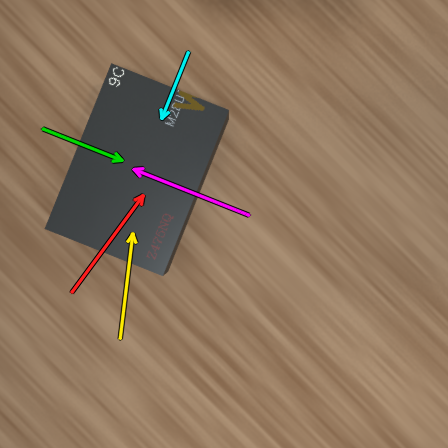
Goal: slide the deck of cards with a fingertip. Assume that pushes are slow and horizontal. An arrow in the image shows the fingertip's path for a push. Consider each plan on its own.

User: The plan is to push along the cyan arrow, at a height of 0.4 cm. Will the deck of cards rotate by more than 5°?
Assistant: No

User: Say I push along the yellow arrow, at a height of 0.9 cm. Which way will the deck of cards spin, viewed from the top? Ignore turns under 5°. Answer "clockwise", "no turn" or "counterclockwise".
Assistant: no turn
